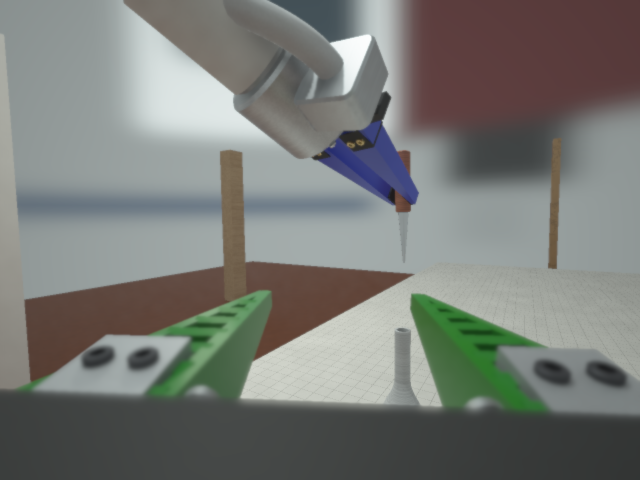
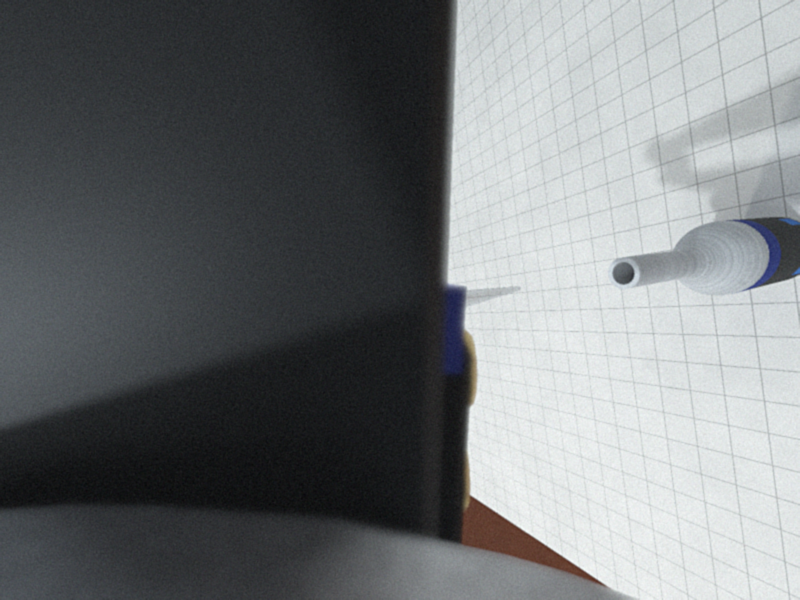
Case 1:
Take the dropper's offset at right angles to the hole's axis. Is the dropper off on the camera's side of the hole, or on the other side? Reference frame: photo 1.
the other side
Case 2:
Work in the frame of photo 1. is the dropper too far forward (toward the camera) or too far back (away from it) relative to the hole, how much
too far back, 2 mm
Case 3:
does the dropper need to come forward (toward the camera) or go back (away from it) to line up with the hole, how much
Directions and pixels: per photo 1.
forward, 2 mm
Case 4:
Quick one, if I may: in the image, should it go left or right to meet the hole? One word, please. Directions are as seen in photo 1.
left
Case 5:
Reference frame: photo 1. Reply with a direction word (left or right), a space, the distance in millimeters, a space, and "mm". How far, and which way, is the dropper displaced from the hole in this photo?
right 1 mm
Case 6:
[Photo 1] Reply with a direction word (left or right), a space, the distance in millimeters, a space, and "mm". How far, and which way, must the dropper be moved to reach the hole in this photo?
left 1 mm
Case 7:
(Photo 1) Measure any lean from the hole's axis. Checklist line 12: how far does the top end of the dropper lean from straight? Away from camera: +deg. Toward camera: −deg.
2°
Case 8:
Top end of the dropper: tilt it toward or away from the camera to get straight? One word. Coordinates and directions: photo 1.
toward
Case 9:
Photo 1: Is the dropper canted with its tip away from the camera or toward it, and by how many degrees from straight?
Tip toward the camera, 2°
